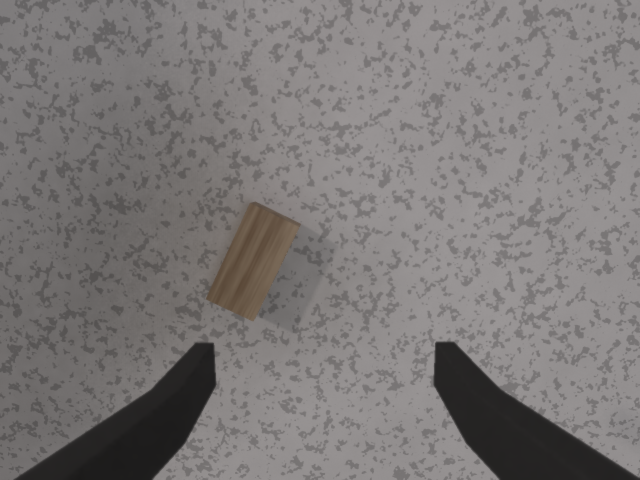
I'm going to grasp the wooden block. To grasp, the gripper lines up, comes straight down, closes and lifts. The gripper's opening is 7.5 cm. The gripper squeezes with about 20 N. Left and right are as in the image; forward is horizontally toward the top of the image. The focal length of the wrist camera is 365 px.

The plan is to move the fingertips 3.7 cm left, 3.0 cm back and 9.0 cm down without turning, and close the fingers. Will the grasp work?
No

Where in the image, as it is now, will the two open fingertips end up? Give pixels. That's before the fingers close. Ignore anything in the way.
[200, 338] and [325, 338]

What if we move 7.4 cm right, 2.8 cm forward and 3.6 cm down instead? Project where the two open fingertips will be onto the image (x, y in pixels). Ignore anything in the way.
[409, 262] and [585, 261]

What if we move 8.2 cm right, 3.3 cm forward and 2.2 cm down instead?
[439, 258] and [634, 256]

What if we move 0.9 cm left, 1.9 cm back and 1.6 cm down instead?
[207, 391] and [398, 390]
